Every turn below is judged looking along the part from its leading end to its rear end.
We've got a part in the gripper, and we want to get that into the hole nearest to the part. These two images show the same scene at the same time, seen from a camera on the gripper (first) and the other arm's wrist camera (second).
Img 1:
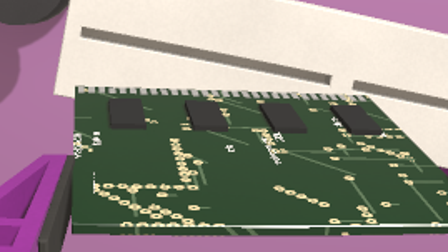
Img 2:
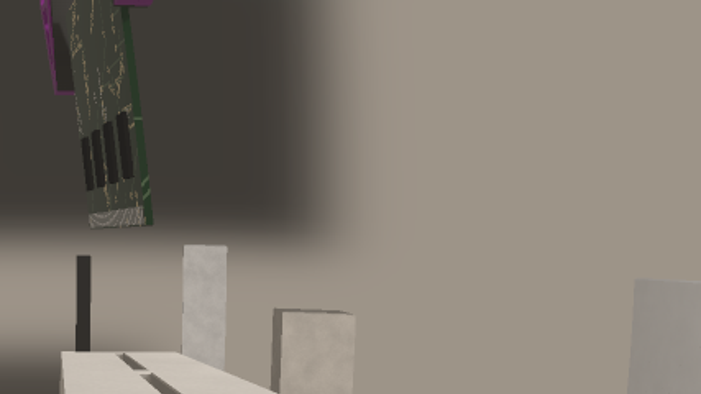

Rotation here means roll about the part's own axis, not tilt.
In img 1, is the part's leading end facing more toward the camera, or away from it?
away
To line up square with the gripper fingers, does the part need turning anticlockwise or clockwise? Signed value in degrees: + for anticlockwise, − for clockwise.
-3
